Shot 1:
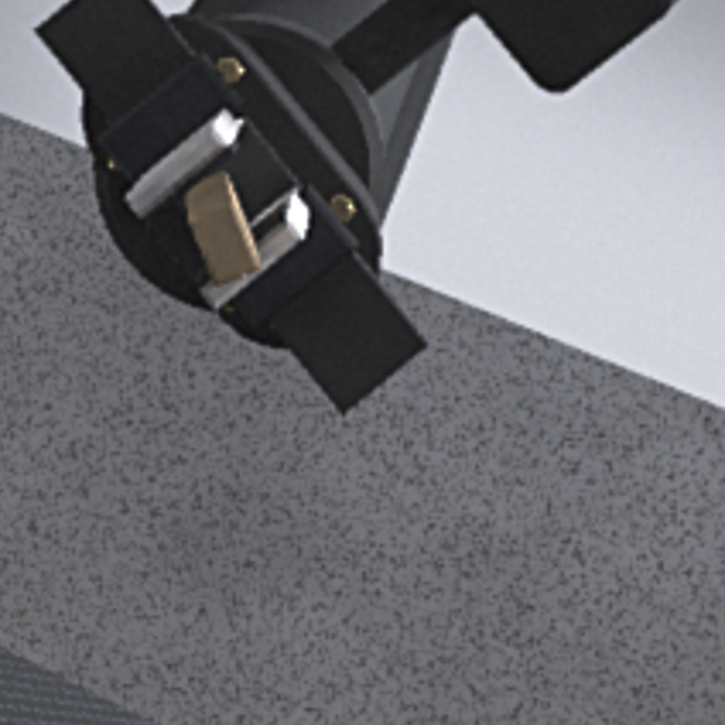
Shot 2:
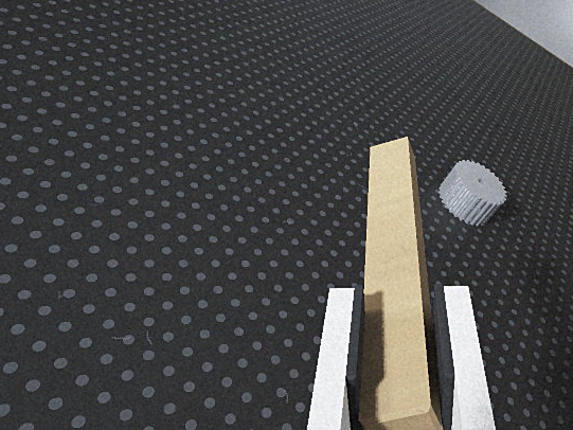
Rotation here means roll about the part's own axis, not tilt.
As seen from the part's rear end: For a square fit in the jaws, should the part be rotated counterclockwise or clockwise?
clockwise
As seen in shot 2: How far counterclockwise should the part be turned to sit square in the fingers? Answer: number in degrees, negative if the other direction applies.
-17
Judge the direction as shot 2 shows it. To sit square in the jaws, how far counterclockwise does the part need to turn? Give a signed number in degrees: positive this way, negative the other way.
-17
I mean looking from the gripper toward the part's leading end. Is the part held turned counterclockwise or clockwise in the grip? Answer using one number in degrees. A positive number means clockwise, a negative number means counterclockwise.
-17
